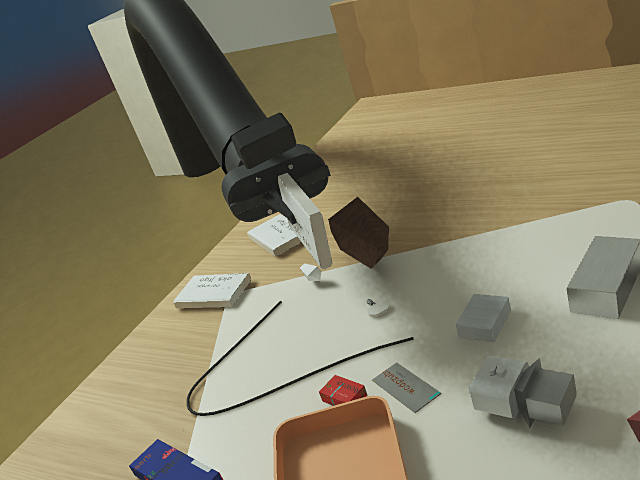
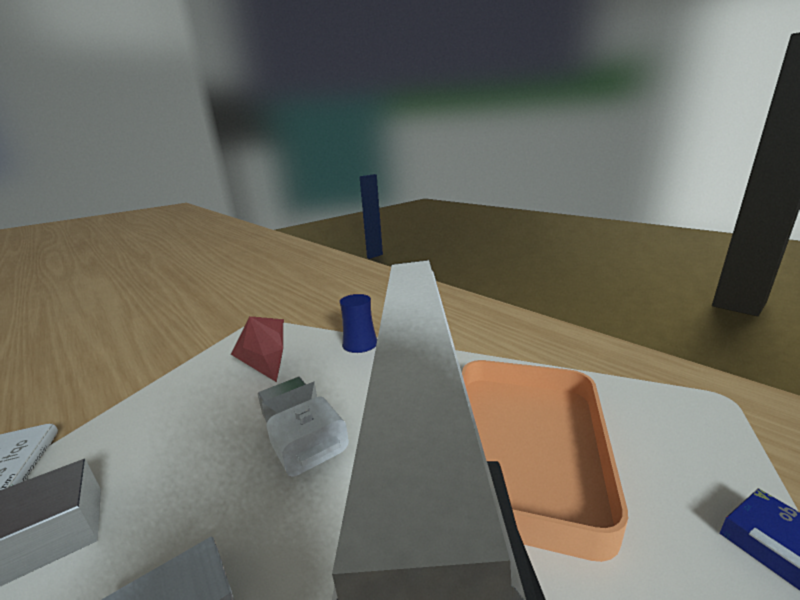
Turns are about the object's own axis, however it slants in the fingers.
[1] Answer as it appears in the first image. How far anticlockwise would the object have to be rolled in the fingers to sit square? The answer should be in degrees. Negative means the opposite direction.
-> +4
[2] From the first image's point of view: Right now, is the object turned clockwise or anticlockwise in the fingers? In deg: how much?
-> Clockwise, 4°
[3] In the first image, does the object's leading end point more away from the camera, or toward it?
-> Toward
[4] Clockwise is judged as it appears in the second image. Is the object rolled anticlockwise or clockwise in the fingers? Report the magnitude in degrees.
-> Anticlockwise, 4°
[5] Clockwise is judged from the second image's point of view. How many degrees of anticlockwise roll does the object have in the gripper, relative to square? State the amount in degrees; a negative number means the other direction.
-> +4
